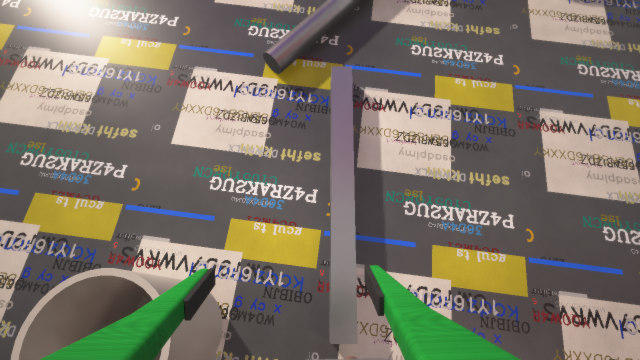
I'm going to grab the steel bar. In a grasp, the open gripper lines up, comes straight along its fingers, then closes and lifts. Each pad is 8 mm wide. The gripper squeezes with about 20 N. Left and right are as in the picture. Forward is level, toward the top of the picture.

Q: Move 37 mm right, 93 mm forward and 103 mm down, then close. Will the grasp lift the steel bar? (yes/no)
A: yes

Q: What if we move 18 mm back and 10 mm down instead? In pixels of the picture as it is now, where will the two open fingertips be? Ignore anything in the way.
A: (217, 318) and (362, 314)

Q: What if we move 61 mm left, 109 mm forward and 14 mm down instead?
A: (137, 86) and (250, 85)

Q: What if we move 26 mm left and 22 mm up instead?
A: (132, 271) and (306, 268)
